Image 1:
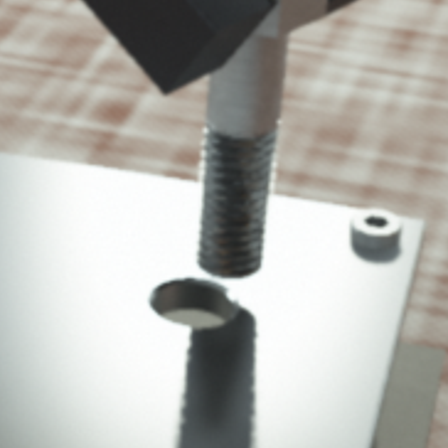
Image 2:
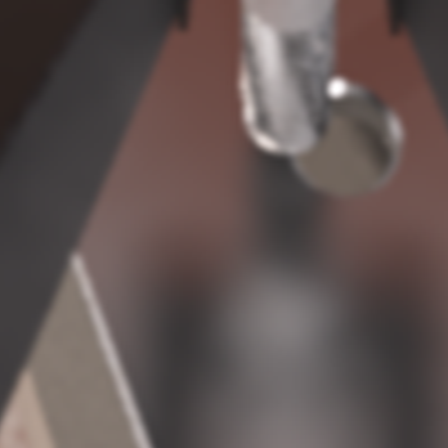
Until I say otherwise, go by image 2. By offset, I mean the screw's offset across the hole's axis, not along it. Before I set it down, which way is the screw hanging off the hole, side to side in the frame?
Left

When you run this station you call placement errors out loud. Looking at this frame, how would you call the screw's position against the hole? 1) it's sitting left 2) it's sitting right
1

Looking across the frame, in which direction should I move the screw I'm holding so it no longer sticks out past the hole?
To the right.
